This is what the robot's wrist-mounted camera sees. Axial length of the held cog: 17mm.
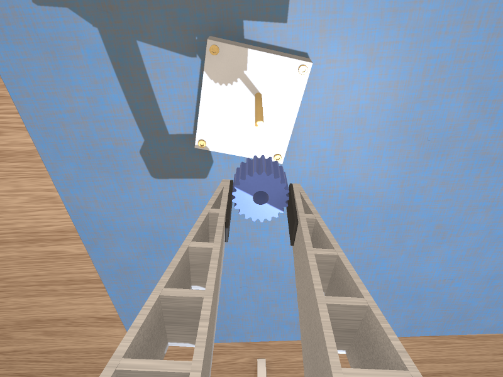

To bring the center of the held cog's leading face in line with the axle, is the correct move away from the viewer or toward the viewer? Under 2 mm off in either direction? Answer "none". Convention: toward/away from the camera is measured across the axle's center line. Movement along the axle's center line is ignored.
Toward
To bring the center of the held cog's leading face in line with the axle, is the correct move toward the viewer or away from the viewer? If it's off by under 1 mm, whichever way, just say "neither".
Toward
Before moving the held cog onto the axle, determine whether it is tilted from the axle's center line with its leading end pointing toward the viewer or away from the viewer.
Away
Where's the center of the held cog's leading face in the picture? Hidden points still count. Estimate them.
(260, 179)
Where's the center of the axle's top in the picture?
(259, 124)
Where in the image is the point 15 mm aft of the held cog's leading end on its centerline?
(260, 195)
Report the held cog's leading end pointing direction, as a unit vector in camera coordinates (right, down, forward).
[0.00, -0.46, 0.89]
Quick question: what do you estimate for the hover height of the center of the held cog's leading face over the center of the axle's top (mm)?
48 mm
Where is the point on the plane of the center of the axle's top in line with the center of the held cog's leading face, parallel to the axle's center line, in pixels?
(258, 135)
